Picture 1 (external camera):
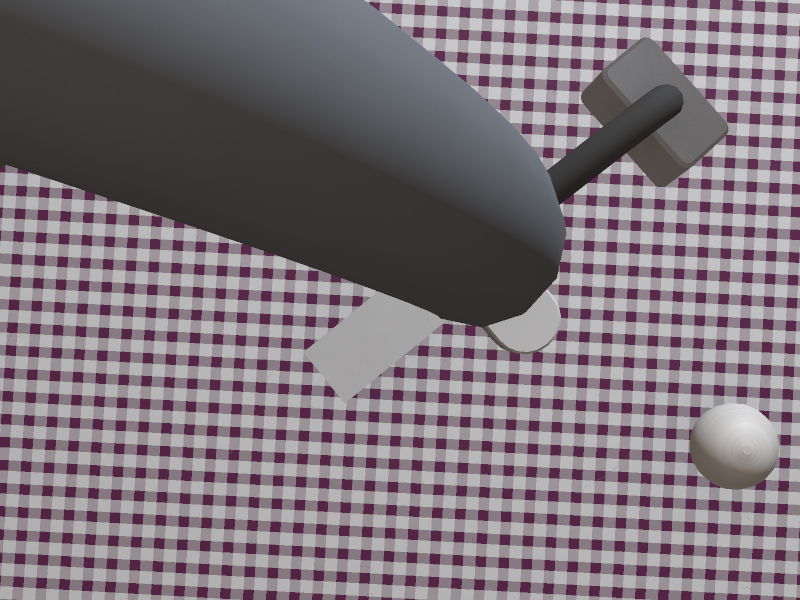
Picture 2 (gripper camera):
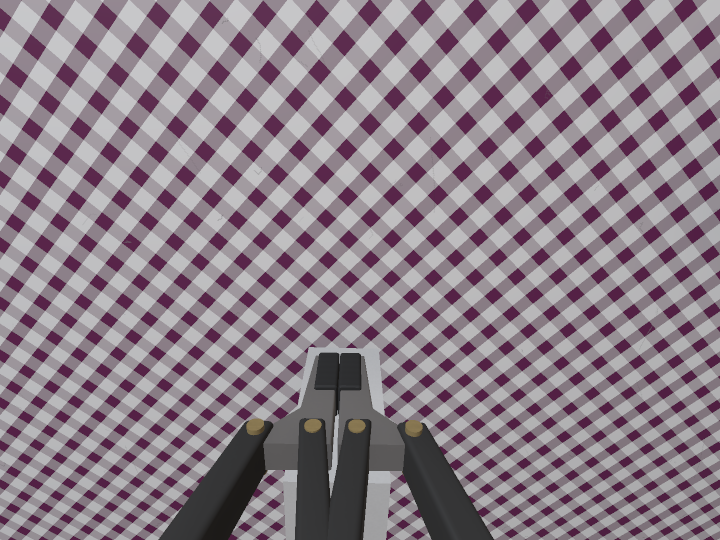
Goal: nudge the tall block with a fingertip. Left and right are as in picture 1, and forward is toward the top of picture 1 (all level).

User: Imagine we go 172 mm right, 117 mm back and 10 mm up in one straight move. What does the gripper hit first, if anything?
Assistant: Nothing
